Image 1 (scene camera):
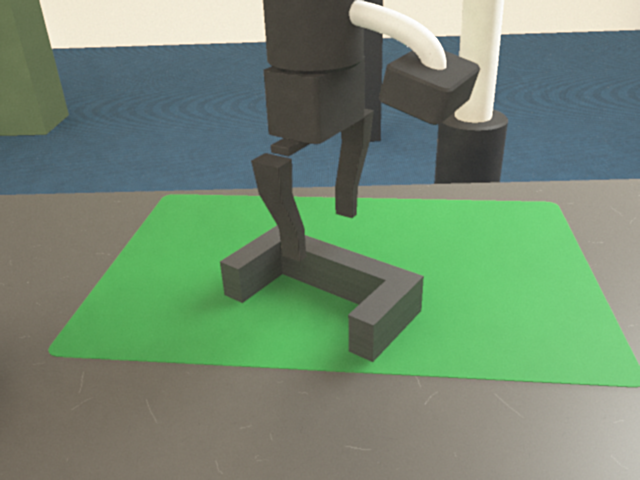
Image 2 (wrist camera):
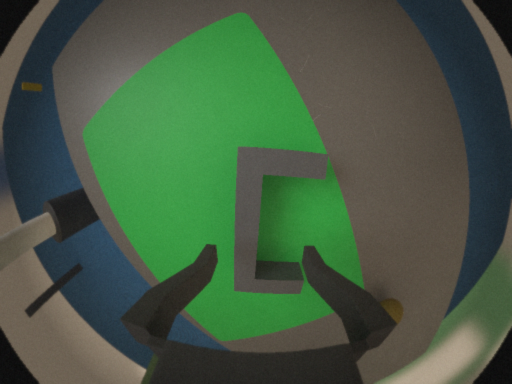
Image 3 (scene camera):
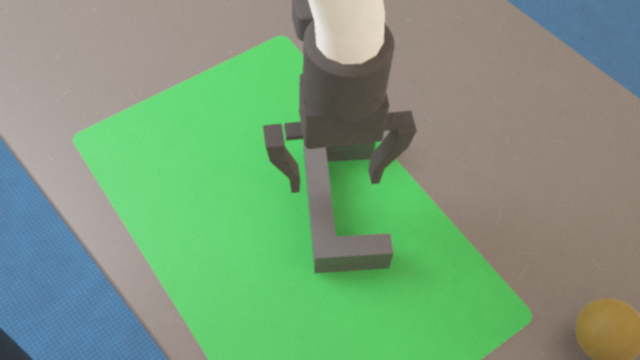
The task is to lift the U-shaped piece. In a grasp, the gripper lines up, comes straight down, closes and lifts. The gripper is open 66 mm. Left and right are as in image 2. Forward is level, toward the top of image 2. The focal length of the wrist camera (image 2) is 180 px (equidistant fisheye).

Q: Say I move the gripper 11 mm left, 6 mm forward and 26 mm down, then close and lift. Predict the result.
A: It's held firmly, and lifts cleanly.

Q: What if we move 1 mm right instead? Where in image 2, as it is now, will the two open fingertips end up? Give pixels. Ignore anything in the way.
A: [218, 253] and [303, 254]

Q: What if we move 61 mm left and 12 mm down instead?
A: [157, 240] and [226, 246]

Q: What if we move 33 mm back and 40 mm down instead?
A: [228, 258] and [291, 259]

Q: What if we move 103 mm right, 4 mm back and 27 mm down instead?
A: [334, 240] and [386, 235]
